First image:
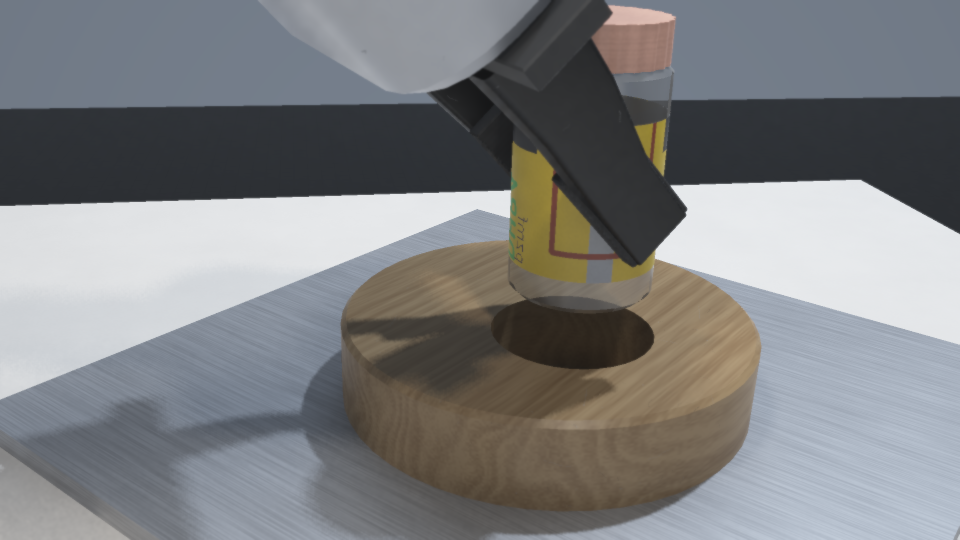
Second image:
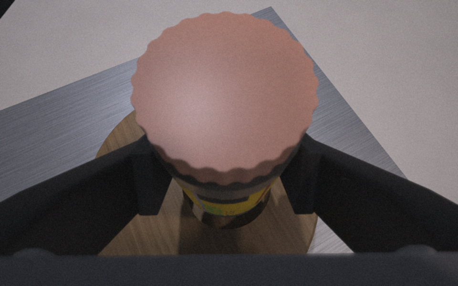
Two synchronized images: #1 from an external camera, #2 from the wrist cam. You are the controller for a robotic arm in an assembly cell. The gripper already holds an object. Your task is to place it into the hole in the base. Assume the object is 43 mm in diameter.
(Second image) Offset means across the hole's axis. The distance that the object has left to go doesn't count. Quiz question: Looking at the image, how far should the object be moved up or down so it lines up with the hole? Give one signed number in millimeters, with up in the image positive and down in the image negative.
-1.2 mm
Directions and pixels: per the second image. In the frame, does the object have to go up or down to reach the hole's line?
It has to go down in the frame.
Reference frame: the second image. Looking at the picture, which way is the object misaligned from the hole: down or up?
Up
